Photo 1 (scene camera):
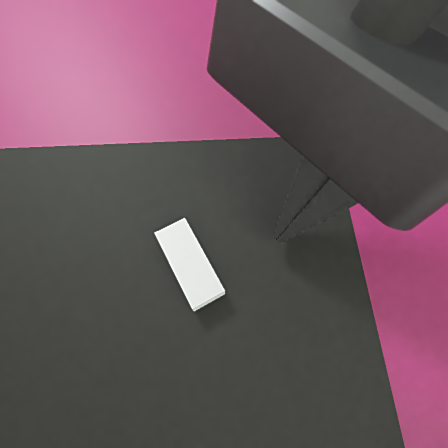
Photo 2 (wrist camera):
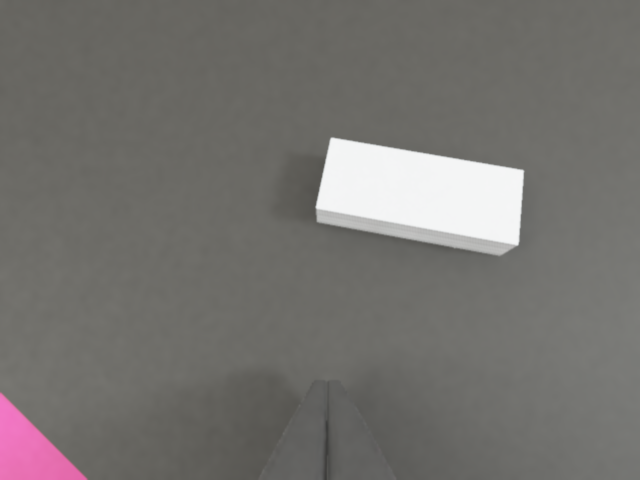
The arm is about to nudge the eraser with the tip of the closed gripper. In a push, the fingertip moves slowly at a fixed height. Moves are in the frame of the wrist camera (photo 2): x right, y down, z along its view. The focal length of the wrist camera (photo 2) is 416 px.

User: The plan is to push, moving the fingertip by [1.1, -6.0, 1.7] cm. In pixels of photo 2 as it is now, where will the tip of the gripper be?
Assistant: [367, 161]

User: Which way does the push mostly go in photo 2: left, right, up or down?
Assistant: up

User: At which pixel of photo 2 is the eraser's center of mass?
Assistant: [416, 197]

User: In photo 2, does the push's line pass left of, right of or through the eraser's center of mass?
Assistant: Left of it

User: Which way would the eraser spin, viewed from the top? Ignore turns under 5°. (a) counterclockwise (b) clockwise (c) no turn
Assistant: b

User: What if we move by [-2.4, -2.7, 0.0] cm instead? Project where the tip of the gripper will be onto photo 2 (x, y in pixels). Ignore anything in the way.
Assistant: [222, 292]

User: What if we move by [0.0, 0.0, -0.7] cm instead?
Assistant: [327, 420]
